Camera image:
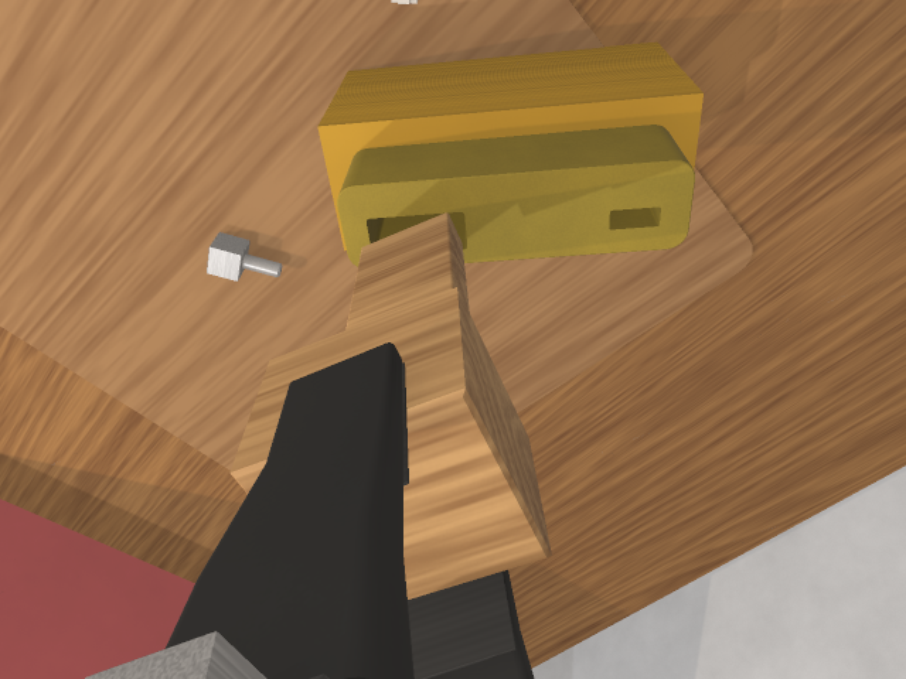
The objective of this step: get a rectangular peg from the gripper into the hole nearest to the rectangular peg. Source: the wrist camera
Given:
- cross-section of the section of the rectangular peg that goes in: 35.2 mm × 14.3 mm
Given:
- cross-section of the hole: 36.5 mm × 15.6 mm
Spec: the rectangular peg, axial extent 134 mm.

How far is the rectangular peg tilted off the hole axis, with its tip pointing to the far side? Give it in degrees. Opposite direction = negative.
5

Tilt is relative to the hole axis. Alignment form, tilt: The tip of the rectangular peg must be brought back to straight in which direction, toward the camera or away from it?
The tip must be brought back 5° toward the camera.

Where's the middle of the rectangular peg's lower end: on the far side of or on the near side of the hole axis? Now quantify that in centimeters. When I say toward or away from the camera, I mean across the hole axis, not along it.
0.3 cm to the far side

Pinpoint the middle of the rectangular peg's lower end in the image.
(412, 246)

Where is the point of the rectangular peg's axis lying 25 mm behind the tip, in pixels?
(410, 277)

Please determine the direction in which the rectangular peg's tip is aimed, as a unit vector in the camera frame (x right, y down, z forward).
[-0.03, -0.53, 0.85]

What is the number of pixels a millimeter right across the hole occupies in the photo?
2.7

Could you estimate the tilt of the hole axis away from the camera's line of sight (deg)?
28

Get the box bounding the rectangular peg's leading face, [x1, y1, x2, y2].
[360, 211, 463, 279]

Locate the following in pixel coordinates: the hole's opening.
(417, 234)

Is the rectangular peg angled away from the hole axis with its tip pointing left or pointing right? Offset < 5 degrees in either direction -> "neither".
neither

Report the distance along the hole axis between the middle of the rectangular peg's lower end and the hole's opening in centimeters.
0.4 cm

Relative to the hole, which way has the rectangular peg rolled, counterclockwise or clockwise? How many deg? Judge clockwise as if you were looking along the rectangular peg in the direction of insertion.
18 degrees counterclockwise

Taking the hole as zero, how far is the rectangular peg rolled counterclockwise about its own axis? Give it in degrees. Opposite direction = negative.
18

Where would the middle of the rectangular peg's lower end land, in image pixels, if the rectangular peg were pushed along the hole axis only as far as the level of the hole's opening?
(412, 241)
